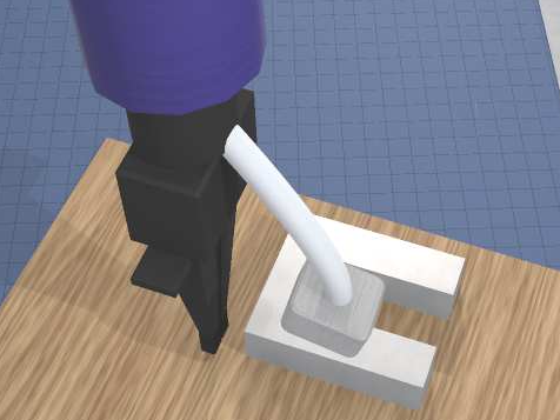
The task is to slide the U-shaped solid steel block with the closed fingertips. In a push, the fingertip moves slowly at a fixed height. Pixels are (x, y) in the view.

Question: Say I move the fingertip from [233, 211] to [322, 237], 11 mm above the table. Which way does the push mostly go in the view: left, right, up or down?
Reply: right

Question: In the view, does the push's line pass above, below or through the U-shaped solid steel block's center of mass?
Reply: Above it

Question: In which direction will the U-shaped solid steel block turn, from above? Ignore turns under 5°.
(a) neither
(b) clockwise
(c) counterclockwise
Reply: b
